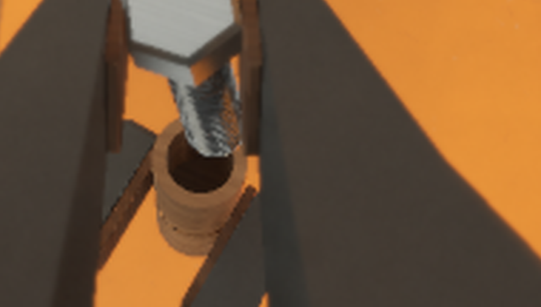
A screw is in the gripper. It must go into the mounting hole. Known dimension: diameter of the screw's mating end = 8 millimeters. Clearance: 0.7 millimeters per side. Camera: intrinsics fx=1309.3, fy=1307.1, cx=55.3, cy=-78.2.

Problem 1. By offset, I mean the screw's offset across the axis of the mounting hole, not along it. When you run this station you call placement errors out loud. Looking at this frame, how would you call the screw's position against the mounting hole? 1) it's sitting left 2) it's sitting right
2
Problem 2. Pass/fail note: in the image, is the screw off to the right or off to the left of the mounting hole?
Off to the right
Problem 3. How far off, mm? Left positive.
-2.0 mm
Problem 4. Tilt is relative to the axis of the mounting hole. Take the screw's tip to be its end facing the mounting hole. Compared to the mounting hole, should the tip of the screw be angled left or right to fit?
Left.
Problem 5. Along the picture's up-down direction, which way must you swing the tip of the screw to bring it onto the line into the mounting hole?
Upward
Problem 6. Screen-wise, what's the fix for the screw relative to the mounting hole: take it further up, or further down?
Take it further down on the screen.
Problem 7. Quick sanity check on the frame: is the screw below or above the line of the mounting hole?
Above
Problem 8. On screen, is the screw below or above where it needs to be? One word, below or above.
above
